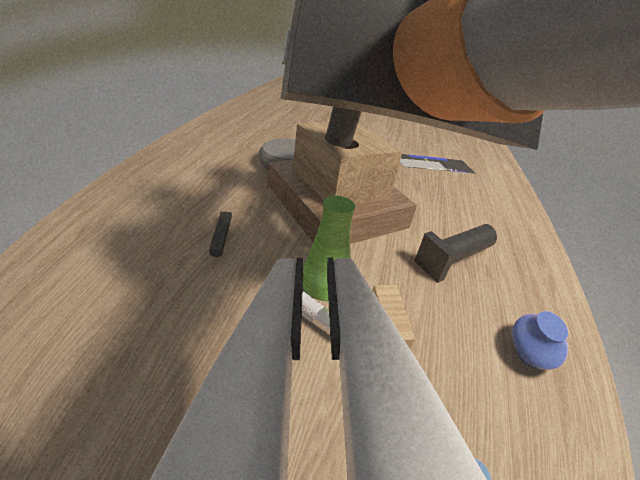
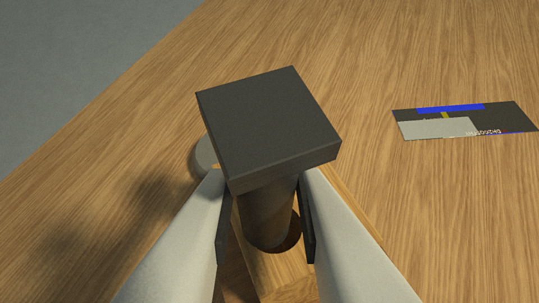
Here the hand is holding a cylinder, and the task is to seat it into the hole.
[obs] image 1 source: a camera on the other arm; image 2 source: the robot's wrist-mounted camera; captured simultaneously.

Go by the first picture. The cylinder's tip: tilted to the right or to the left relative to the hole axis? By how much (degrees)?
6.1° left

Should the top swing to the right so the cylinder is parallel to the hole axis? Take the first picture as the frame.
no

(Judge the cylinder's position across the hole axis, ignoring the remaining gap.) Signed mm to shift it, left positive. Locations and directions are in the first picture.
-4.5 mm

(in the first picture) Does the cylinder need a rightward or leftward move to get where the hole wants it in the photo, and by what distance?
Rightward, 4.5 mm

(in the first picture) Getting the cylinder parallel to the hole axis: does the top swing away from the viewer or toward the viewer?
away

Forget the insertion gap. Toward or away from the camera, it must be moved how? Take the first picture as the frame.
Away from the camera

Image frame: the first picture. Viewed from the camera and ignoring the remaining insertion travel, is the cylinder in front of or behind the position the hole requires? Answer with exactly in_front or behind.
in_front
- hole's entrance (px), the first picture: [343, 142]
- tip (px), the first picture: [338, 139]
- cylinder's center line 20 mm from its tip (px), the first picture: [343, 120]
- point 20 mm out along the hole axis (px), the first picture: [346, 121]
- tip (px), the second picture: [265, 225]
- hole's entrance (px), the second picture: [274, 227]
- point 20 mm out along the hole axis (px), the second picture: [272, 207]
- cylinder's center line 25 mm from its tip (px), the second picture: [265, 206]
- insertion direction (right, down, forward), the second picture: [0.07, 0.65, 0.76]
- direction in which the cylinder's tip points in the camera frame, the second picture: [-0.01, 0.55, 0.84]
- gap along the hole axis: 2.1 mm
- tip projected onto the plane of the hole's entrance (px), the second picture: [265, 227]
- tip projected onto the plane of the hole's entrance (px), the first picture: [338, 142]
